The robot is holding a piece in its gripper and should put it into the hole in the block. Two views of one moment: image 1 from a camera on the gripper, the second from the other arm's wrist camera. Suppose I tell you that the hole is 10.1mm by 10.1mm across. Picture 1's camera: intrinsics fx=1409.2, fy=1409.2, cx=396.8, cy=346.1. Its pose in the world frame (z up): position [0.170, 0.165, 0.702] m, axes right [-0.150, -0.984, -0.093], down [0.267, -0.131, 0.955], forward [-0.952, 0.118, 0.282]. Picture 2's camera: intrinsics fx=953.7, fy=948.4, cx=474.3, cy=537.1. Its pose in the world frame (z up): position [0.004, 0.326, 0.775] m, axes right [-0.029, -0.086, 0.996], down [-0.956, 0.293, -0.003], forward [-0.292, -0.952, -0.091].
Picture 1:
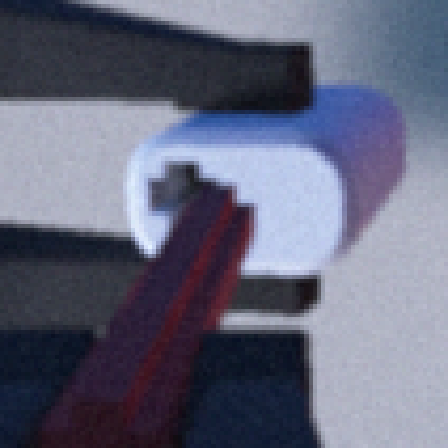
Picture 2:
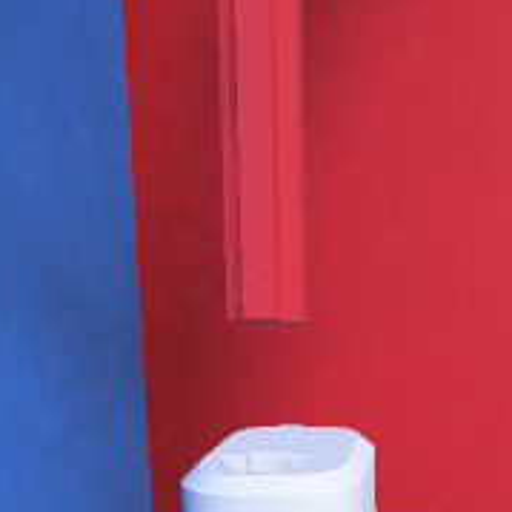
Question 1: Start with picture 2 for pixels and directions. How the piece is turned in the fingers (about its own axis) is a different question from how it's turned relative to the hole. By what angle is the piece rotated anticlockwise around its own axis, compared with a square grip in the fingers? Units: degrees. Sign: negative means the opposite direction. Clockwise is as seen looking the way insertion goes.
0
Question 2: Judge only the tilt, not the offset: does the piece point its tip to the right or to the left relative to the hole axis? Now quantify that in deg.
Left, 1 degree
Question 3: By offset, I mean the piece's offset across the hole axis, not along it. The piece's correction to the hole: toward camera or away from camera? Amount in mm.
Toward camera, 9.8 mm.
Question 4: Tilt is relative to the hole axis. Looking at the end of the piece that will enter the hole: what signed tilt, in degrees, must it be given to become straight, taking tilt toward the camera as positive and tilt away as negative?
-9°
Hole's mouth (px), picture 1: [183, 196]
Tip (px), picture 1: [221, 217]
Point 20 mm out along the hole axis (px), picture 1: [136, 229]
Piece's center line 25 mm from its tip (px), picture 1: [197, 265]
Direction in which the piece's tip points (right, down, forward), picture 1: [-0.01, -0.31, 0.95]
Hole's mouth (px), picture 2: [263, 461]
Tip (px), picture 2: [267, 322]
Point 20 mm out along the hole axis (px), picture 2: [254, 284]
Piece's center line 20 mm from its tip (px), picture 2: [264, 150]
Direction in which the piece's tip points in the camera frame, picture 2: [-0.01, 0.99, 0.14]
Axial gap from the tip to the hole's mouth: 15.1 mm
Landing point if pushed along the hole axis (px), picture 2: [273, 444]
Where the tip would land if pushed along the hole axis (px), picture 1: [251, 192]
